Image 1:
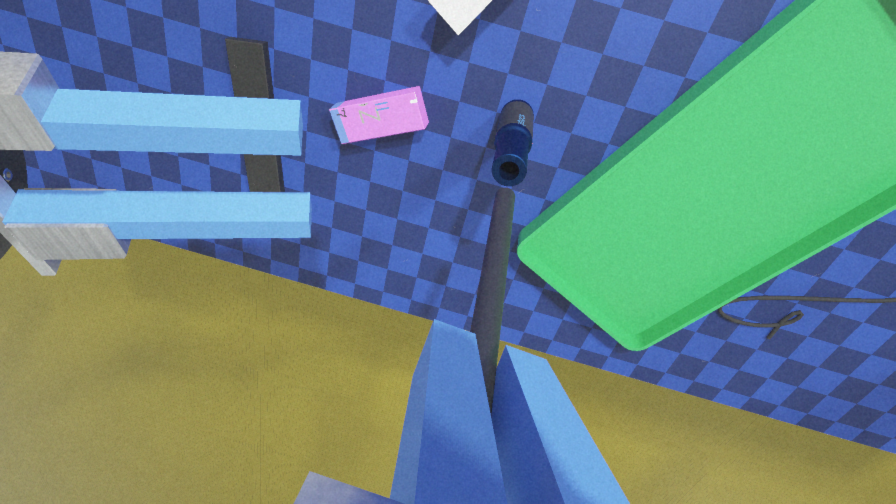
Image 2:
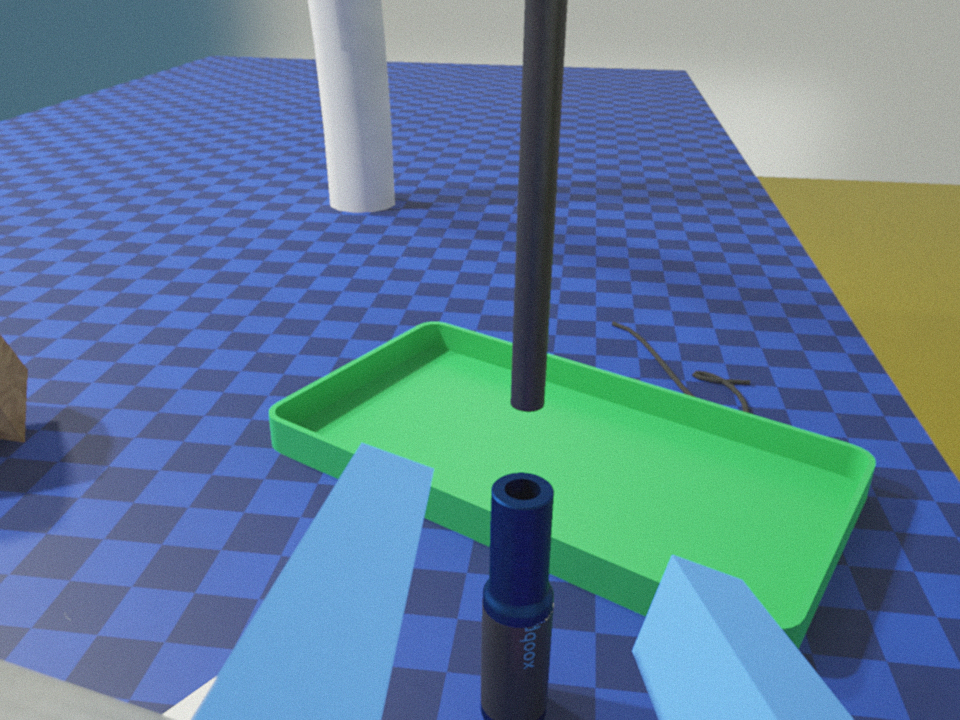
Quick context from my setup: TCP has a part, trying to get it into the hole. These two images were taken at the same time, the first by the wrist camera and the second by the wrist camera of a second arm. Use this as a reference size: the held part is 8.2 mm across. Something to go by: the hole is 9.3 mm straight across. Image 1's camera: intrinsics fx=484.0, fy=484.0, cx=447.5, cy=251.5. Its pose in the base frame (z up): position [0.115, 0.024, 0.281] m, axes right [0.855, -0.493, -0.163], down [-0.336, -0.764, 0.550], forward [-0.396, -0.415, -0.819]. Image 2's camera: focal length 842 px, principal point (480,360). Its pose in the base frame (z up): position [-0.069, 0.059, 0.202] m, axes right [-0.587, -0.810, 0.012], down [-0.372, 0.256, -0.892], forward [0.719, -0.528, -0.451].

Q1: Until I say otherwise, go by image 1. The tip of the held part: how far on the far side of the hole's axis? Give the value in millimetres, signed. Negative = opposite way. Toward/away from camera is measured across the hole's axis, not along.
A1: 0.2
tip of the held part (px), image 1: (505,196)
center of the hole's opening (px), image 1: (509,170)
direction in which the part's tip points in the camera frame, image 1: [0.16, -0.55, 0.82]
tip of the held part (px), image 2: (527,403)
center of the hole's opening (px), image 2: (522,489)
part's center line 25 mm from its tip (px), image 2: (531,306)
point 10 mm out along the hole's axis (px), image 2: (524,455)
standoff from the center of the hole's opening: 24.8 mm
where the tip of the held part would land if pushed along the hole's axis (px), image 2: (523,489)
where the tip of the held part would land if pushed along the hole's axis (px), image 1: (508,171)
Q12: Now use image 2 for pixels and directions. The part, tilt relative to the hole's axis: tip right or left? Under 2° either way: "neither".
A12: neither
